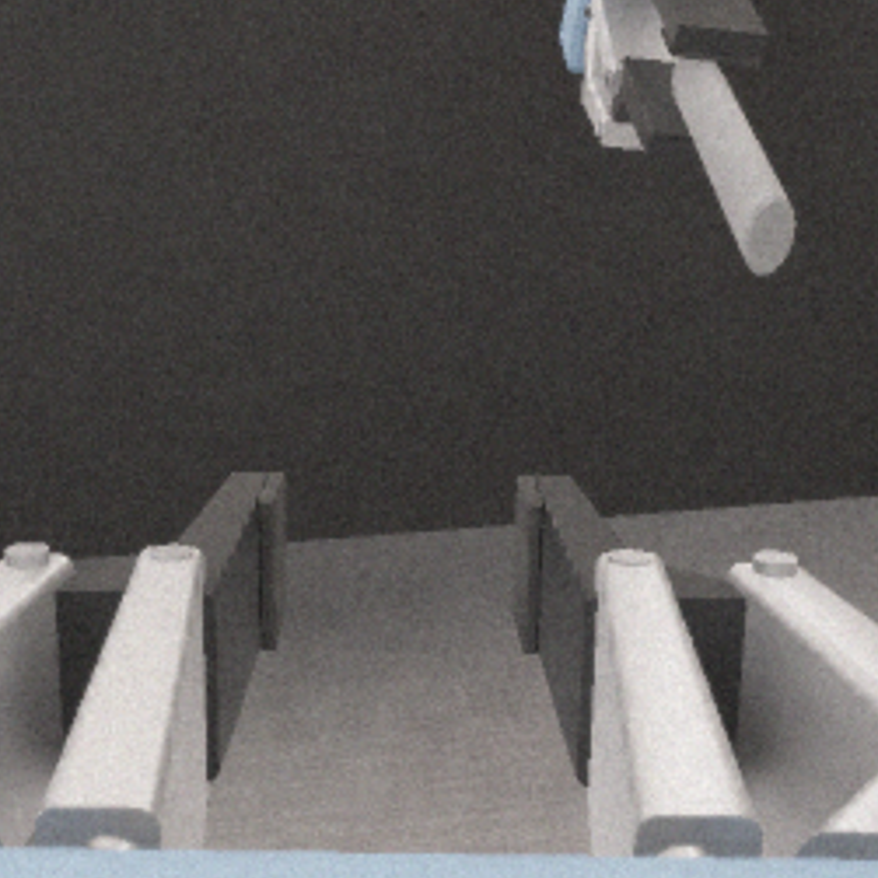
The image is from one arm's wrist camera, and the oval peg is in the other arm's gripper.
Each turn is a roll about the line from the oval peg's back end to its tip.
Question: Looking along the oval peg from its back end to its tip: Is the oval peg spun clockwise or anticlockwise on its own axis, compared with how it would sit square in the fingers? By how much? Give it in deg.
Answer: Clockwise, 8 deg
